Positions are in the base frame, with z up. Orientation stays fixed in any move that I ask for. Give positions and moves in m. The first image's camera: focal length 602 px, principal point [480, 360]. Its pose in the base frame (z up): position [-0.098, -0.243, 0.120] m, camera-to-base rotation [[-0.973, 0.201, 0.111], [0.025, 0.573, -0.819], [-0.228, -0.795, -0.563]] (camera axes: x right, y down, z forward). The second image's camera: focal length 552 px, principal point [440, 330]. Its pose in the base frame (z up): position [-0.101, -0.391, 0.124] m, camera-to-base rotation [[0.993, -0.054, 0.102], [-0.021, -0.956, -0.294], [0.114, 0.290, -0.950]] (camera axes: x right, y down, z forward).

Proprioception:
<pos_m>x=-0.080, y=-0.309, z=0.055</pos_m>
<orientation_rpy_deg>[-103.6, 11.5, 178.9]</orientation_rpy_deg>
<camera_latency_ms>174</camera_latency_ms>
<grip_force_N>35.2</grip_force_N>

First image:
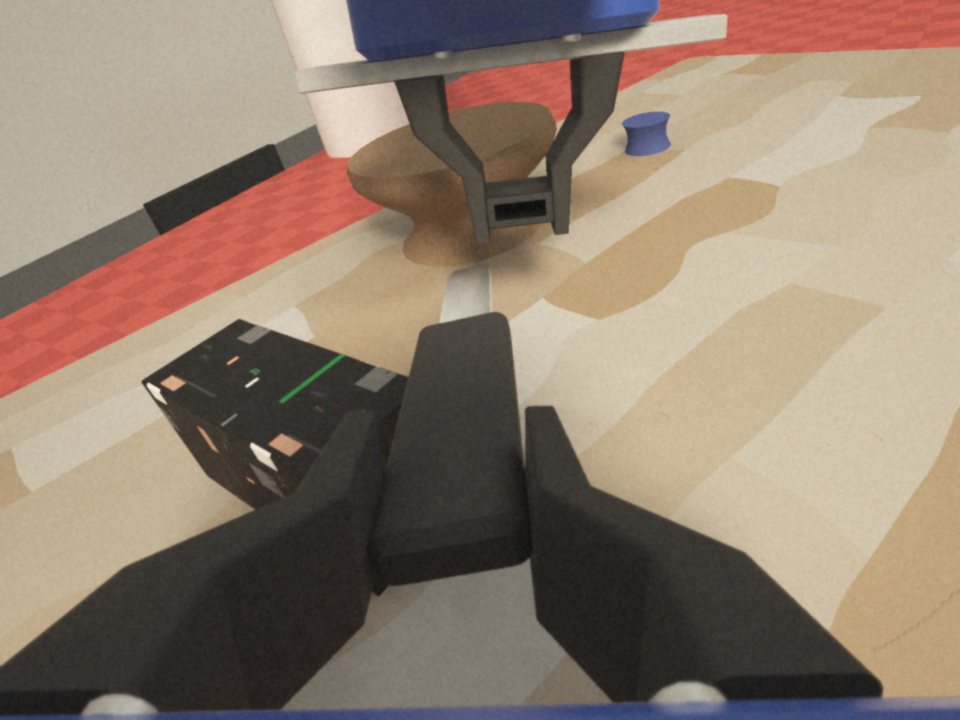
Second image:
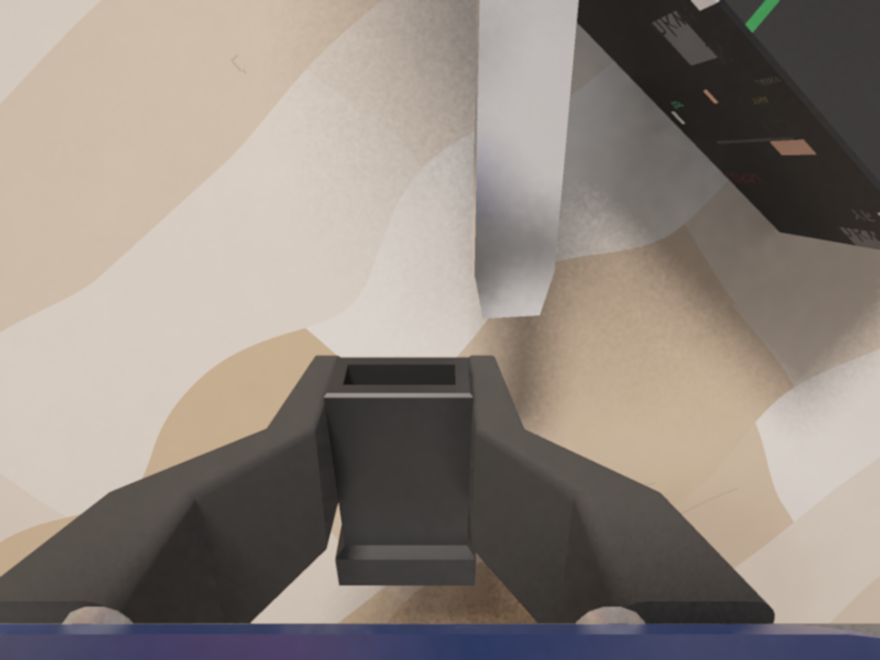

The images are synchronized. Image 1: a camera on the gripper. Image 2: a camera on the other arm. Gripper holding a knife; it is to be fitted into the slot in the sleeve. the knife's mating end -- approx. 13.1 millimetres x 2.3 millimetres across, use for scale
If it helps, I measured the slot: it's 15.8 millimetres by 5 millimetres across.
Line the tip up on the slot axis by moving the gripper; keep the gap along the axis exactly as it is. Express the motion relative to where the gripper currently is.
x=-0.019, y=-0.004, z=0.014
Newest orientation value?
[-103.6, 11.5, 178.9]
